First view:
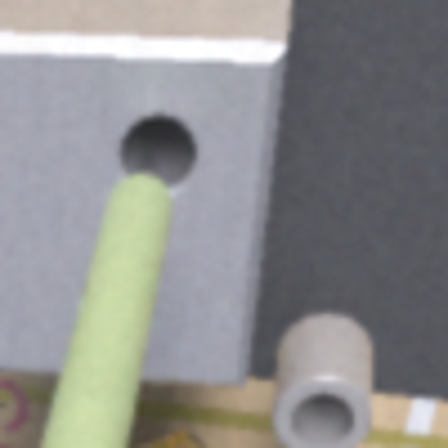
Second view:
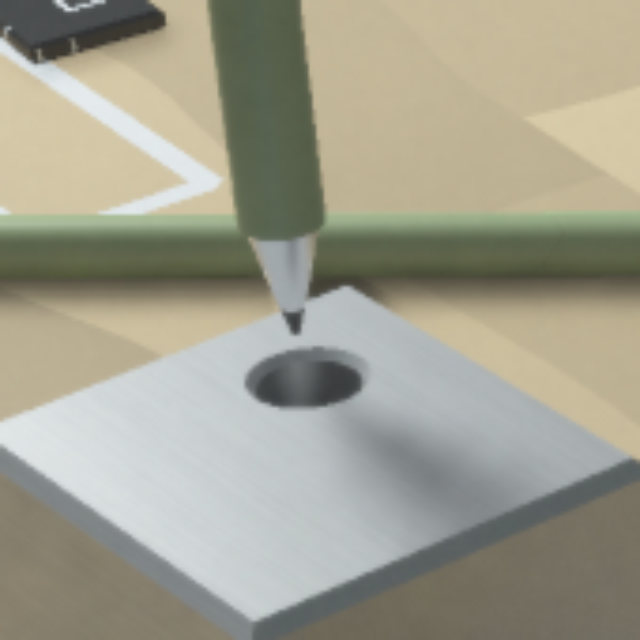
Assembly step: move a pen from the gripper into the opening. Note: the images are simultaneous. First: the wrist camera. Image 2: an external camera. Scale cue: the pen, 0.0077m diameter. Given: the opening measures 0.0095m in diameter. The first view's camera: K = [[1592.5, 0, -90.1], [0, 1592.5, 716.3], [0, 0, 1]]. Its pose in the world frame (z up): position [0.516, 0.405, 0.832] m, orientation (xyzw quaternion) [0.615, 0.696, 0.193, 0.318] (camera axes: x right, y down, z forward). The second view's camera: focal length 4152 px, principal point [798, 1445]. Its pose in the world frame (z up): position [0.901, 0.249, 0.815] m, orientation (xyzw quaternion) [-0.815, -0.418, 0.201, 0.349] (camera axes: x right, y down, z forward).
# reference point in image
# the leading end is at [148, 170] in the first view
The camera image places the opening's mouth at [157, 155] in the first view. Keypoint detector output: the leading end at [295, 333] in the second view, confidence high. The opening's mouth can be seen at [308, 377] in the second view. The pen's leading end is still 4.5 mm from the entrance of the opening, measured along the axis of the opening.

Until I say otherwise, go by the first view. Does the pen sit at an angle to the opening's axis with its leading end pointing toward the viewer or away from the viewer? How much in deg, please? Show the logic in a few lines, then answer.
If it were straight, the pen would be seen about 23° from end-on
It's seen about 23° from end-on
Its tail end leans 23 - 23 = 0°
Answer: 0°
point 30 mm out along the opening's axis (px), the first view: [132, 266]
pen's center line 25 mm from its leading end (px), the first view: [127, 263]
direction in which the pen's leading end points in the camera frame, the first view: [0.20, -0.66, 0.72]
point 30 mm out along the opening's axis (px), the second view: [266, 51]
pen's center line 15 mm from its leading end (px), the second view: [275, 172]
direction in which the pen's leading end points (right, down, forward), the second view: [0.04, 0.74, 0.68]
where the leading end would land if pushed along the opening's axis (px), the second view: [301, 380]
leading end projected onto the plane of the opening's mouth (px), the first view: [152, 155]
